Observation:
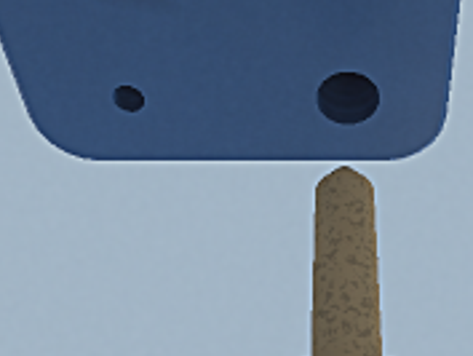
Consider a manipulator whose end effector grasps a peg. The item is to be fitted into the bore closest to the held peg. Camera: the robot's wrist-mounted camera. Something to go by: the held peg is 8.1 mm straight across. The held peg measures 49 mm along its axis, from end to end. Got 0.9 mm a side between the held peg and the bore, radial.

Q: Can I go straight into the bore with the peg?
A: Yes. It's lined up and straight, so push it straight in.
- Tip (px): x=344, y=170
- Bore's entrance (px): x=347, y=98
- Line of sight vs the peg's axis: 40.0°
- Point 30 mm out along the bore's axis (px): x=347, y=236
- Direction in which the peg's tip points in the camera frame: [-0.01, -0.74, 0.67]
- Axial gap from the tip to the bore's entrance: 17.5 mm
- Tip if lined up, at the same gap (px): x=347, y=172
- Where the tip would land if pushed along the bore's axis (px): x=344, y=96
